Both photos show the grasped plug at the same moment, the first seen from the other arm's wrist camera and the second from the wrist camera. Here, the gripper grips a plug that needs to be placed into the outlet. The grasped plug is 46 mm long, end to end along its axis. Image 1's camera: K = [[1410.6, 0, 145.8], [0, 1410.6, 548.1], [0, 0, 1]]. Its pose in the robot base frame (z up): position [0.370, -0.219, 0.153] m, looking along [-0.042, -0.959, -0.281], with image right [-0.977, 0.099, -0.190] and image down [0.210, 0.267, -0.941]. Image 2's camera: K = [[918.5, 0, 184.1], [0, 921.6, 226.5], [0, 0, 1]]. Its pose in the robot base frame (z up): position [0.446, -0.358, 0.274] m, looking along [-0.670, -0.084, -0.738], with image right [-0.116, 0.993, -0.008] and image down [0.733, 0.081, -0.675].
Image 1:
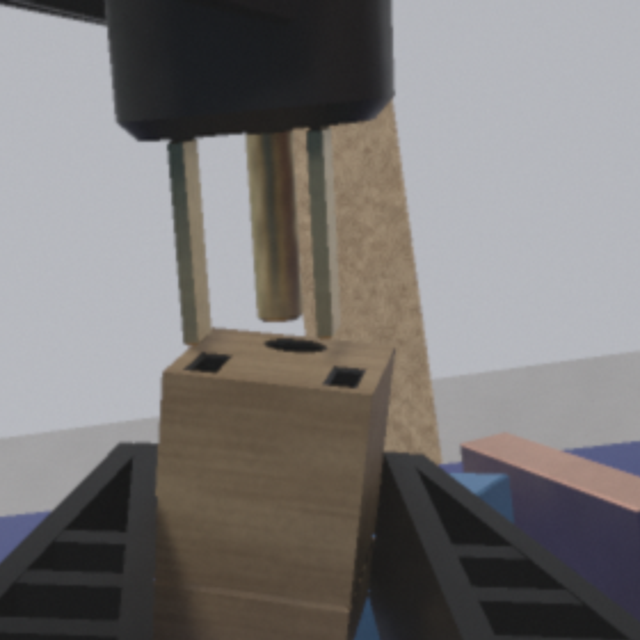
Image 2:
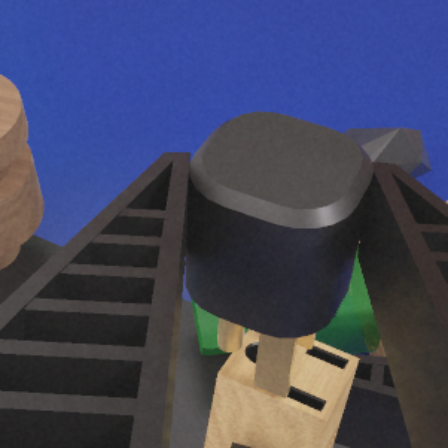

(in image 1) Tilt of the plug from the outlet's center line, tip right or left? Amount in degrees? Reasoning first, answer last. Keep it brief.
Tip at x=271, y=329
20 mm back along its center line: x=258, y=118
If it were straight, that would be at x=287, y=118
The difference has a component of 30.0 px left
At about 10.61 px/mm, that's 30.0 / 10.61 = 2.8 mm
Its rear end leans asin(2.8 / 20) = 8° that way, so its tip points right
So: 8° right
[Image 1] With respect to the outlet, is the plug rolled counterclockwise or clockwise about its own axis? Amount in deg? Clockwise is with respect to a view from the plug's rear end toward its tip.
1° counterclockwise
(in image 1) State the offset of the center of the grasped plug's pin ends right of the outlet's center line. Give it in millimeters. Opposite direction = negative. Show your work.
Tip at x=271, y=329, outlet at x=285, y=358
Gap along the axis ≈ 1.4 mm
Pushed straight in, it lands at x=270, y=343
Its miss has a component of 16.3 px left
Scale that way ≈ 10.3 px/mm
Offset = 16.3 / 10.3 = 1.6 mm
So: -1.6
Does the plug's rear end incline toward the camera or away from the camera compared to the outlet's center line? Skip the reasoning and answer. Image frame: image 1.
away
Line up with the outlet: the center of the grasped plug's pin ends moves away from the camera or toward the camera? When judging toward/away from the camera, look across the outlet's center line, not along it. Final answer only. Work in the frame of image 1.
toward
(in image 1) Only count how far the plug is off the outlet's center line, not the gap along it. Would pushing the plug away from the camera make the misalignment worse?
Yes
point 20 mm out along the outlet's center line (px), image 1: x=303, y=140
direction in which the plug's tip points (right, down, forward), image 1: [0.09, 0.95, 0.30]
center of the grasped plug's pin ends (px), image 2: x=258, y=355
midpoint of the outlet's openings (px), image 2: x=290, y=365
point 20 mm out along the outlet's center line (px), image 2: x=310, y=282
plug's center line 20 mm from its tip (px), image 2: x=267, y=279
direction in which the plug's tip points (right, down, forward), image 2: [-0.03, 0.74, 0.67]
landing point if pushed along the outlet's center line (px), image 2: x=257, y=361
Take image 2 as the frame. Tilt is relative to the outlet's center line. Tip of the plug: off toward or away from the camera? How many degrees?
Away, 8°
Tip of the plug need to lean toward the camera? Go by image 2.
Yes
